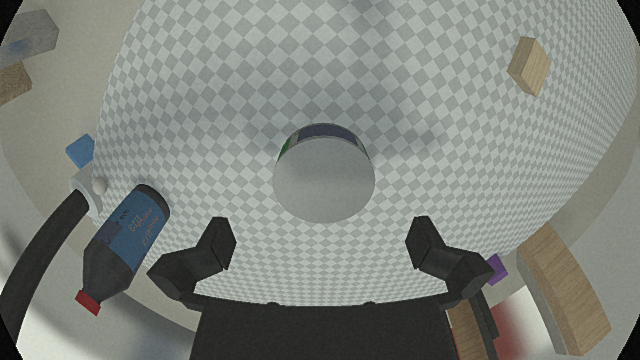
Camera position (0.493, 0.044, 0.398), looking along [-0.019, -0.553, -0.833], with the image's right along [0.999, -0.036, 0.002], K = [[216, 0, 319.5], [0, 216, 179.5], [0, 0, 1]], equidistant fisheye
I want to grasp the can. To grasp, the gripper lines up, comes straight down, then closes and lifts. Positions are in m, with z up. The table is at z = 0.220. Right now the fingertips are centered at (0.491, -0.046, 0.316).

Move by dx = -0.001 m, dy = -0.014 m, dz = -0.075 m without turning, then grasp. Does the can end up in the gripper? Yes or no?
Yes

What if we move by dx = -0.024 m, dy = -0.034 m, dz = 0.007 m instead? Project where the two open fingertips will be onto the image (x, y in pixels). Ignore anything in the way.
(214, 268) and (364, 274)

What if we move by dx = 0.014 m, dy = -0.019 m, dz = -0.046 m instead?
(272, 204) and (402, 203)

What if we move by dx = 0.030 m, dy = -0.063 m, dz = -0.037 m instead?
(298, 248) and (411, 244)

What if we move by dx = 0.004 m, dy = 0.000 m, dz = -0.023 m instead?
(248, 204) and (403, 204)

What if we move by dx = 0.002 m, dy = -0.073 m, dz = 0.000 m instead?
(262, 289) and (388, 288)

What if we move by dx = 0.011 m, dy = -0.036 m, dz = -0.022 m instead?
(267, 242) and (402, 240)

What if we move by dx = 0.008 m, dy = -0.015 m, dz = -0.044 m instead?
(264, 202) and (397, 202)
